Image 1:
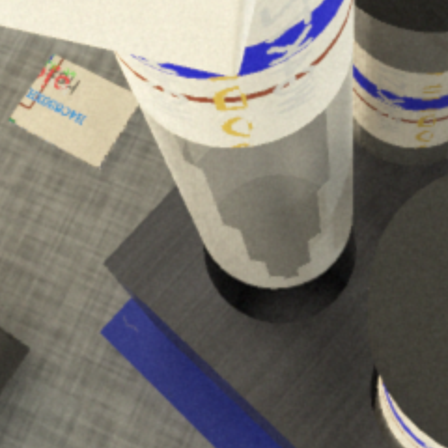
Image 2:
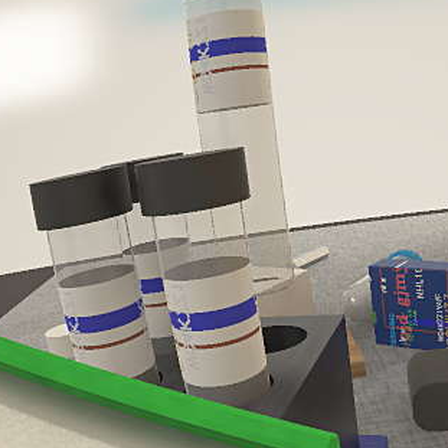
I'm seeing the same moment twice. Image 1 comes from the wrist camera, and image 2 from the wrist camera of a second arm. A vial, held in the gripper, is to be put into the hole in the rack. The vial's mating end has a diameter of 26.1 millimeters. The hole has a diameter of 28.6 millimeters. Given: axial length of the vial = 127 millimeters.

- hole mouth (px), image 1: [278, 246]
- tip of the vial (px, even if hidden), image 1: [274, 213]
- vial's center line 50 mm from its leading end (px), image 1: [246, 89]
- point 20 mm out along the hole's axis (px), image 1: [271, 213]
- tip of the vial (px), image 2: [259, 286]
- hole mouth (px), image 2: [268, 338]
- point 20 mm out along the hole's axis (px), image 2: [260, 286]
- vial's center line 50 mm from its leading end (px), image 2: [239, 146]
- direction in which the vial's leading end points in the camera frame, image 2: [0.10, 0.94, 0.31]
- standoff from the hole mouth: 2.01 cm
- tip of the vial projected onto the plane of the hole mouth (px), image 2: [267, 339]
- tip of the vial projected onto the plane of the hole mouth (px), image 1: [281, 246]
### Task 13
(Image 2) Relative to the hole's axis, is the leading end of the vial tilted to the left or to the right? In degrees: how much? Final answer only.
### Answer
0 degrees
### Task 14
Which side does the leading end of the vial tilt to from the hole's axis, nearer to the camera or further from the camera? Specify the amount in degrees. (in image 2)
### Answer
0 degrees
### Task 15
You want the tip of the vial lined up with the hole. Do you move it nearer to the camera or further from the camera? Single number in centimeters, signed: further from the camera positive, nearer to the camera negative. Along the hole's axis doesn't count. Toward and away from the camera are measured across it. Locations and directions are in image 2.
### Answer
+0.02
